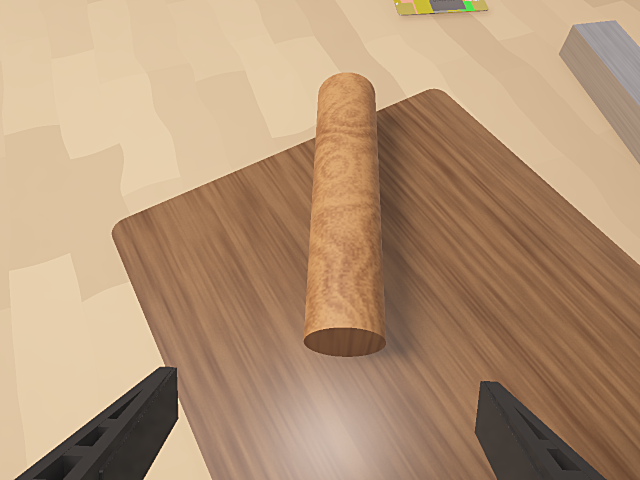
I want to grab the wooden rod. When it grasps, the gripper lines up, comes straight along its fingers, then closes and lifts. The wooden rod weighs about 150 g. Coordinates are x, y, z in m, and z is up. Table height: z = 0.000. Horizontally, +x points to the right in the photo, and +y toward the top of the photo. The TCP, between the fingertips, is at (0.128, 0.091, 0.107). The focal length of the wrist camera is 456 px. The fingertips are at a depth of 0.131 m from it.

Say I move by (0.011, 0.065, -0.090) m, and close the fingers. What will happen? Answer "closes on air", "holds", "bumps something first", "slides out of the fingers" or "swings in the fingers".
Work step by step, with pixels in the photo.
Open fingertips: (263, 312) and (425, 319)
Their height above the table: 0.016 m
Way in: clear.
The fingers overlap it by 0.029 m from their tips.
Width at the pads: 0.041 m
Once gripped, the pads press on it head-on.
Weight: about 150 g
Center of mass: (345, 197)
The pads can hold that.
Answer: holds

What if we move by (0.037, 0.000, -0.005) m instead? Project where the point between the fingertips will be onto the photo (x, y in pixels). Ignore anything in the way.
(452, 403)

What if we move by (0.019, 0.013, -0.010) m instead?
(384, 366)

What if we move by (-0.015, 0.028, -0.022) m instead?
(284, 335)

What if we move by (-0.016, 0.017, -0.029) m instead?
(281, 372)

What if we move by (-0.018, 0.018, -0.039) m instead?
(278, 375)

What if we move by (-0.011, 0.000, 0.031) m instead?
(280, 365)

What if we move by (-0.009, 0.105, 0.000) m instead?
(301, 138)

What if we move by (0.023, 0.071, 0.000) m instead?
(386, 202)
